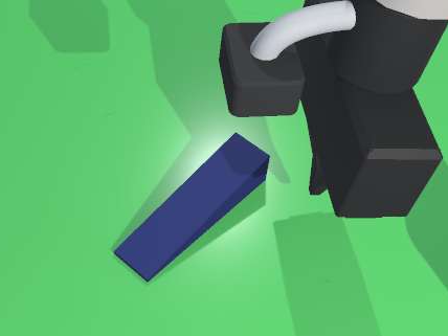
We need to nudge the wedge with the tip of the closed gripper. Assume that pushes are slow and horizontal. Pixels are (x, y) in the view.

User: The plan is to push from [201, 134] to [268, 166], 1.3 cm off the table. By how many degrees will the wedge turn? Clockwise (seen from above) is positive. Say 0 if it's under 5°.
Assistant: 32
